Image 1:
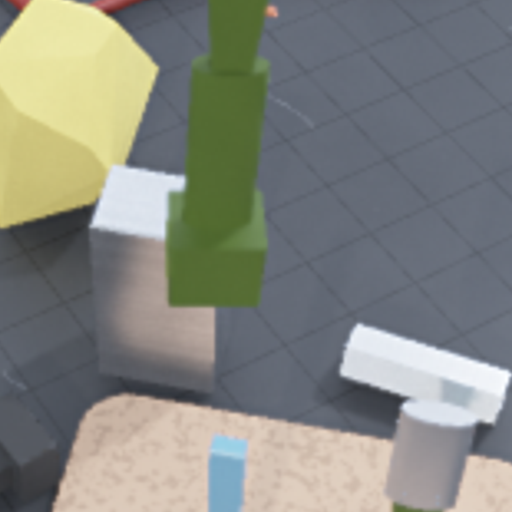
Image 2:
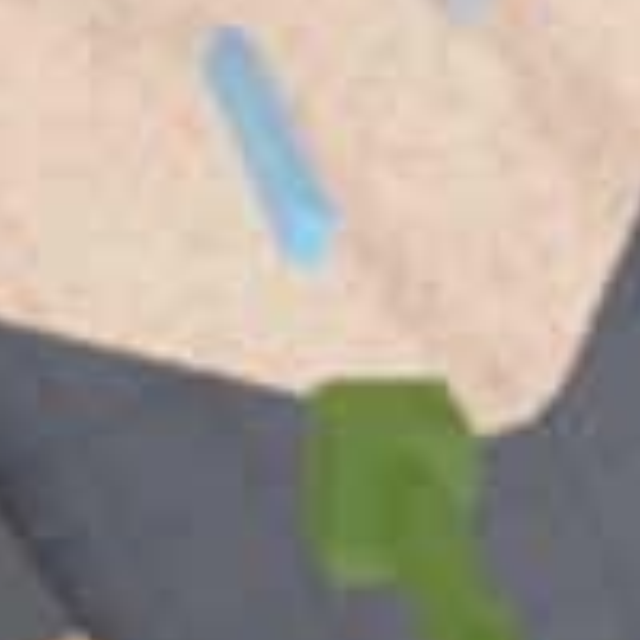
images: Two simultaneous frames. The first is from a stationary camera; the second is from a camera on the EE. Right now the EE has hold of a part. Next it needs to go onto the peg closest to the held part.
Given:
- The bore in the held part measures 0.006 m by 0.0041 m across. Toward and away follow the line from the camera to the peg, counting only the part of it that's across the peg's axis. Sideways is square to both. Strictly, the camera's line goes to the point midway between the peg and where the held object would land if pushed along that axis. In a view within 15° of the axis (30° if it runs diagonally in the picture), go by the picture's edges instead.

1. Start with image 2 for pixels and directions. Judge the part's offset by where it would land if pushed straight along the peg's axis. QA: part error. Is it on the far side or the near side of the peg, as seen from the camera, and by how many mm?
Far side, 2.5 mm
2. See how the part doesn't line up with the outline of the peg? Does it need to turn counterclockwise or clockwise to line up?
clockwise
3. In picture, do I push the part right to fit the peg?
Yes
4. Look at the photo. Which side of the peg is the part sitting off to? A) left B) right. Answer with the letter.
A
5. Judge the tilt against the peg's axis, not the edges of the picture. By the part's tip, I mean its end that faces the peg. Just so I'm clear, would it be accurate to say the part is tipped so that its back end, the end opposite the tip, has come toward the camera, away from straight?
Yes
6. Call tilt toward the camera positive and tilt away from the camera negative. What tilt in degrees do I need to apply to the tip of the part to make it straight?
+1.9°
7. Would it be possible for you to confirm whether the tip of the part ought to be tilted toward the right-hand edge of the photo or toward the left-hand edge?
It ought to be tilted toward the right-hand edge.
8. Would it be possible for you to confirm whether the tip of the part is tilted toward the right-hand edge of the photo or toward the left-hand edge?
It is tilted toward the left-hand edge.
